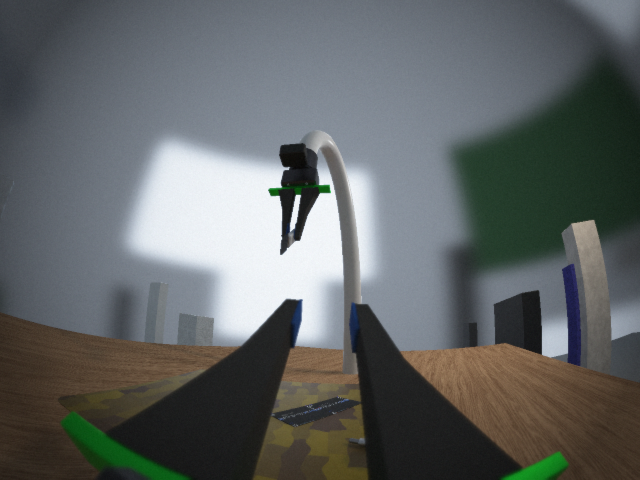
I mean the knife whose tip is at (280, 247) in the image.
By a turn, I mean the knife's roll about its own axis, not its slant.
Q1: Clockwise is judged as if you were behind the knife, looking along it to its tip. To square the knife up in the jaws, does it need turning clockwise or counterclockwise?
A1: Clockwise
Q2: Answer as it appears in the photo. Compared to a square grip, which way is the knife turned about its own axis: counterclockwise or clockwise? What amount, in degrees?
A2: Clockwise, 11°
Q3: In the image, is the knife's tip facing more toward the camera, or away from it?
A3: Toward
